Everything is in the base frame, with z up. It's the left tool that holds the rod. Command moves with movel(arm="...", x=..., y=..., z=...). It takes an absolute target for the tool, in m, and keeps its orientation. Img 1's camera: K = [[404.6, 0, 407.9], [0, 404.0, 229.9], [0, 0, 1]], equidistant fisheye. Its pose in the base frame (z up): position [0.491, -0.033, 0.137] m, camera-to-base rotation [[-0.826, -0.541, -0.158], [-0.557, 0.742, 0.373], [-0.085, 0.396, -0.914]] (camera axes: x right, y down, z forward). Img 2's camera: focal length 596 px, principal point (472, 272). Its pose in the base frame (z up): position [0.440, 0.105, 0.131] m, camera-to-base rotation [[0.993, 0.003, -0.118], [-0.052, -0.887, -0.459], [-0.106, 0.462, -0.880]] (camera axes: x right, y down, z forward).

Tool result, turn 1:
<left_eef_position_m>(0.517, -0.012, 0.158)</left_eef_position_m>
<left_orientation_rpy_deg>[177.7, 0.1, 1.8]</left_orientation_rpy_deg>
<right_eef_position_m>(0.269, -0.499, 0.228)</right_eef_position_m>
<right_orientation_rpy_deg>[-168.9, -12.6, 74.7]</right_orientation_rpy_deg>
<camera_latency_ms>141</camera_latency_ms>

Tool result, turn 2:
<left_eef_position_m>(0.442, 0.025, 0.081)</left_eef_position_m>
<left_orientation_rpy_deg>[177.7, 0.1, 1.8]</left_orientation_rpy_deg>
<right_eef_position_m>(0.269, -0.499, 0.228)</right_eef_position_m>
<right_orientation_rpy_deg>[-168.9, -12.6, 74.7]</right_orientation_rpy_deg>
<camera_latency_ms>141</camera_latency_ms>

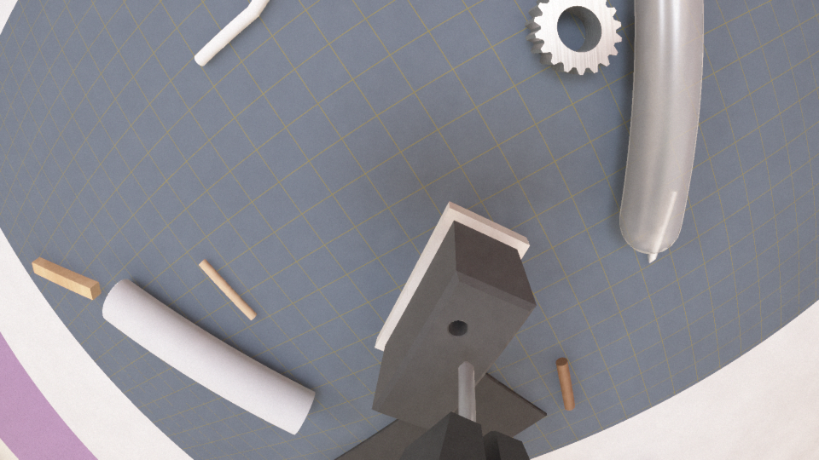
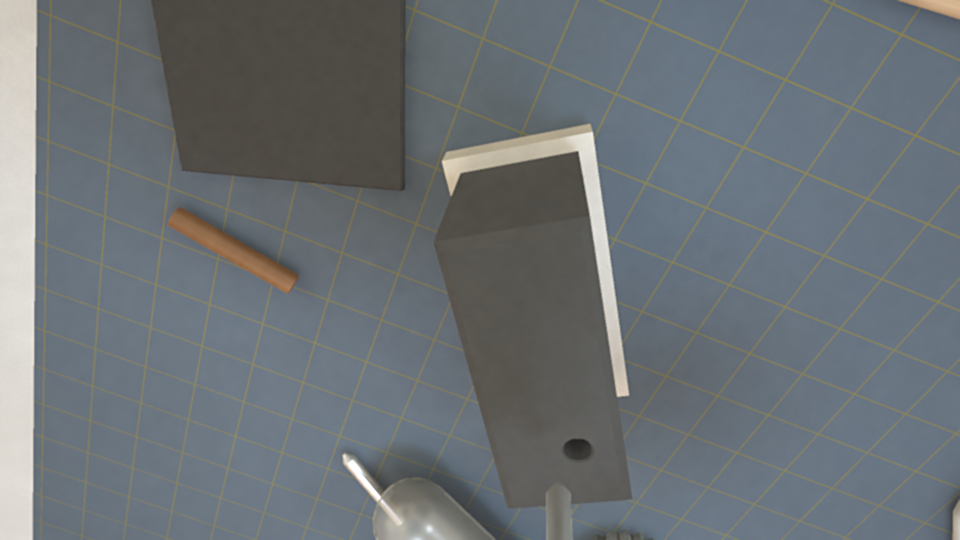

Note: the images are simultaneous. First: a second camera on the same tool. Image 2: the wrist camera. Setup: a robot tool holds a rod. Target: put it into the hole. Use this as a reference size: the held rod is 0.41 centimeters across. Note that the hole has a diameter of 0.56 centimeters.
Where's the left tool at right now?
(0.442, 0.025, 0.081)
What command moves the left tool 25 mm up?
movel(arm="left", x=0.442, y=0.025, z=0.106)
